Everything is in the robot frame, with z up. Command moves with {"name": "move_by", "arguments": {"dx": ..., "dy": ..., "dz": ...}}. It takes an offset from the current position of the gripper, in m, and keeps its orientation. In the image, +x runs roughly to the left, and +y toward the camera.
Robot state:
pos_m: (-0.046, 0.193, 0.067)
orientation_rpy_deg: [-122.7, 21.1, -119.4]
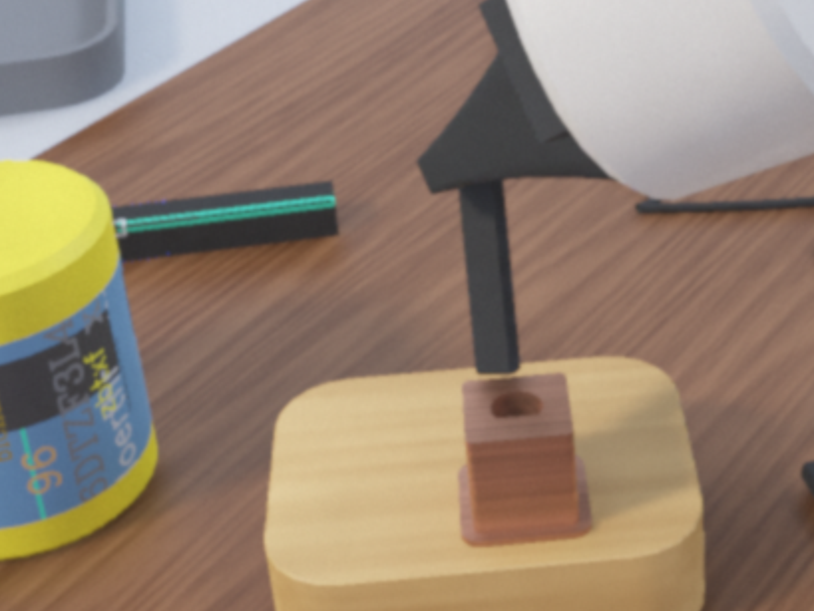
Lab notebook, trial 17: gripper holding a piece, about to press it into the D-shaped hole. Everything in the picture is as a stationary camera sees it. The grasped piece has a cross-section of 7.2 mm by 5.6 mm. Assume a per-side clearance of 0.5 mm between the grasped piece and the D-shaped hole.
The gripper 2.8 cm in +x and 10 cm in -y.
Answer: {"name": "move_by", "arguments": {"dx": 0.028, "dy": -0.100, "dz": 0.000}}
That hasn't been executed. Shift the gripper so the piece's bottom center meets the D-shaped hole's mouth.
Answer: {"name": "move_by", "arguments": {"dx": -0.002, "dy": 0.008, "dz": -0.001}}
